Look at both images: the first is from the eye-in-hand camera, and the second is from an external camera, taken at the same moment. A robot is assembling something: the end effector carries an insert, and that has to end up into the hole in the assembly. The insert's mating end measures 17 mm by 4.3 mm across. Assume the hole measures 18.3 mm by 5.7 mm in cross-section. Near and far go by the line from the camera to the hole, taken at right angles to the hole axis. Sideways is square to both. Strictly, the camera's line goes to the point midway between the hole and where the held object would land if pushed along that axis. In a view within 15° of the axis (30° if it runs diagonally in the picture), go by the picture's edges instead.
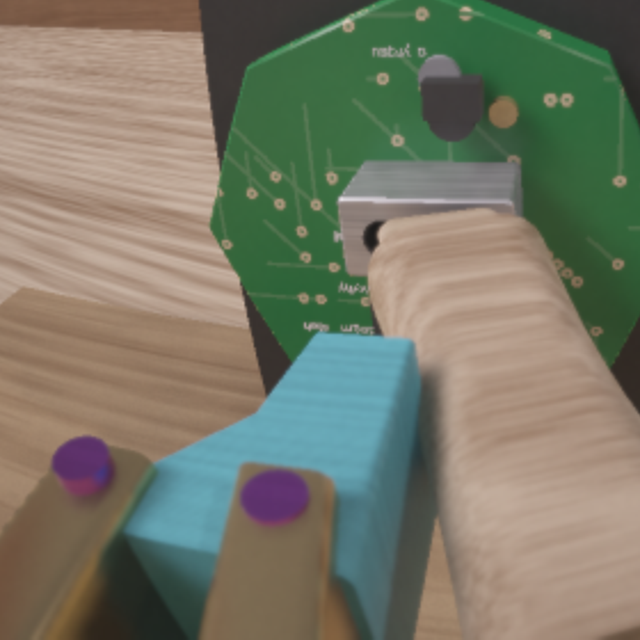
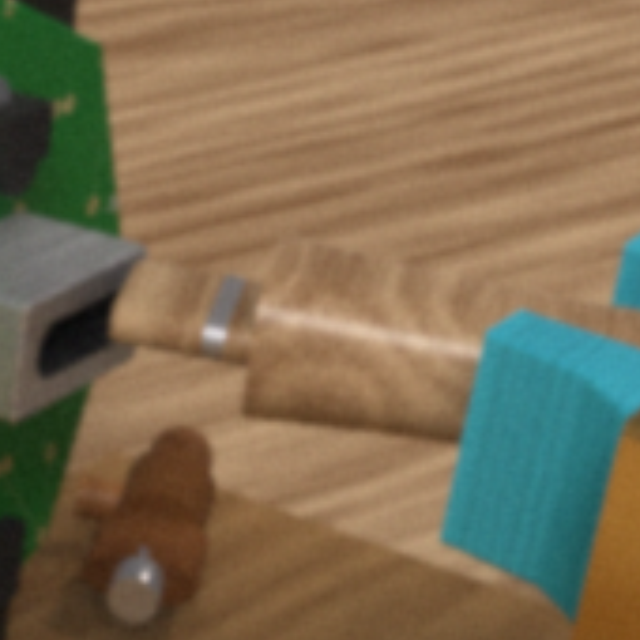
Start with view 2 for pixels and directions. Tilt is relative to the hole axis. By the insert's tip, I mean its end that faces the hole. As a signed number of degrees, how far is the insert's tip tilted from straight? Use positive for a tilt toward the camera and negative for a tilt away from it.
+18.4°
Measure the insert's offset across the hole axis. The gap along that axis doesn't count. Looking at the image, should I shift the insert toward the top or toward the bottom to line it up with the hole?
Shift it toward the bottom of the image.
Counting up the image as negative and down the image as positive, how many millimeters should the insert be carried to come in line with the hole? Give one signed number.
+4.4 mm
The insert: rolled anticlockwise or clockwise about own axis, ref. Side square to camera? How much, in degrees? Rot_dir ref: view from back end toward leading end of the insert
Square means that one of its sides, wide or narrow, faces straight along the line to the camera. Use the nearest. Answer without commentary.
anticlockwise, 19.8°
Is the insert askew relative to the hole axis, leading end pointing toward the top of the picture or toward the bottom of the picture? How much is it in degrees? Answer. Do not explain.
down, 5.6°
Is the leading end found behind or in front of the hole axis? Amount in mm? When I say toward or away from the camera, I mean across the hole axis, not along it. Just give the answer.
behind, 1.0 mm
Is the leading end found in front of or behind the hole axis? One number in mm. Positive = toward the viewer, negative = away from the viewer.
-1.0
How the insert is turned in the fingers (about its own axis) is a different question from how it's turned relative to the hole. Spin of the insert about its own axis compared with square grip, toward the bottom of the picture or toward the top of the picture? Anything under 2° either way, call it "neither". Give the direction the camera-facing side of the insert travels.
neither
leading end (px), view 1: x=439, y=226
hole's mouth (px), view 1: x=426, y=241
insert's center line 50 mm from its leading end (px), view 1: x=550, y=489
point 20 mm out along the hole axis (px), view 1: x=397, y=316
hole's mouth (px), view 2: x=83, y=333
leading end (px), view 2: x=124, y=299
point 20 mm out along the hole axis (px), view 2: x=262, y=385
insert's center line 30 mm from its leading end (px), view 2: x=424, y=354
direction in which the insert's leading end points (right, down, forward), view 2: [-0.96, -0.18, 0.23]
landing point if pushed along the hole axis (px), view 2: x=99, y=292
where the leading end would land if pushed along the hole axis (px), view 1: x=442, y=217
